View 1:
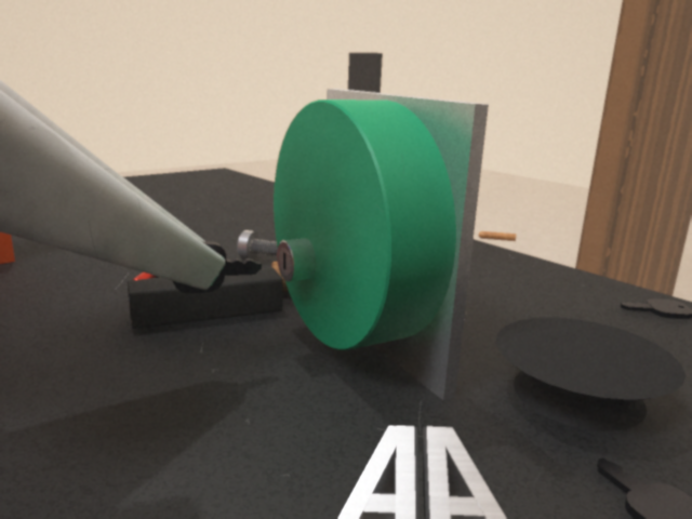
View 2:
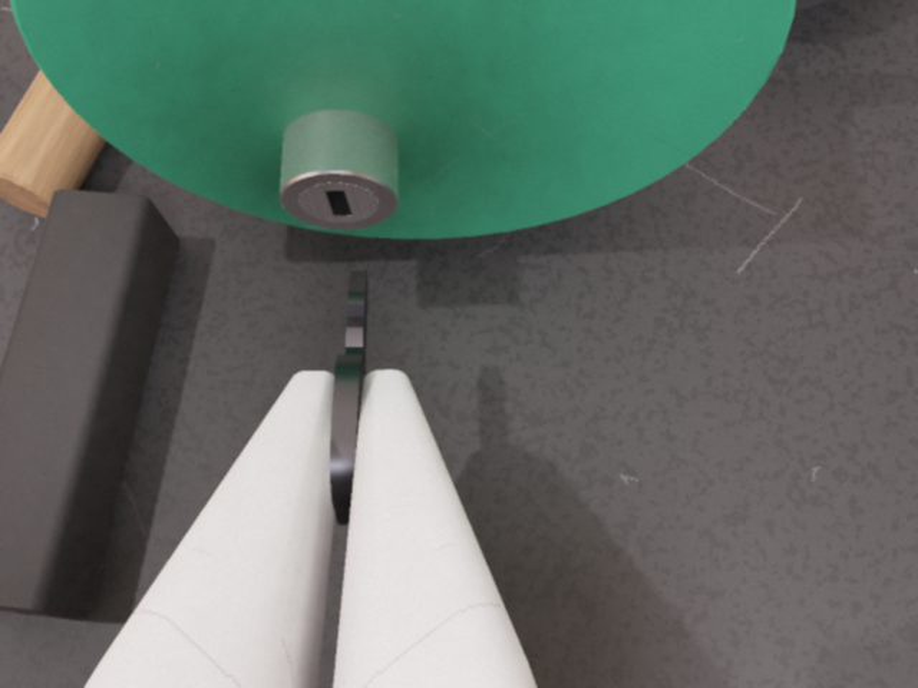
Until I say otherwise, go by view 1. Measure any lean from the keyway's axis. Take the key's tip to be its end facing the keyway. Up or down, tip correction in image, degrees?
Up 5°
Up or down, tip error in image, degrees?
Down 5°
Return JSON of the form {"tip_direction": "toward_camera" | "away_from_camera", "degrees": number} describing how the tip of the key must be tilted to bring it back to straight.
{"tip_direction": "toward_camera", "degrees": 2}
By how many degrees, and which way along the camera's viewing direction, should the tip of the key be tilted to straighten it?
2° toward the camera
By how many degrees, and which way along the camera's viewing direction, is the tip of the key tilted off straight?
2° away from the camera
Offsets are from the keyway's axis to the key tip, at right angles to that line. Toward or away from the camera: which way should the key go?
Away from the camera
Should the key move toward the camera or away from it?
away
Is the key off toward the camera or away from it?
toward
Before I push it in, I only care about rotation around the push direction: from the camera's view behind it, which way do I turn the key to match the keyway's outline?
Counterclockwise
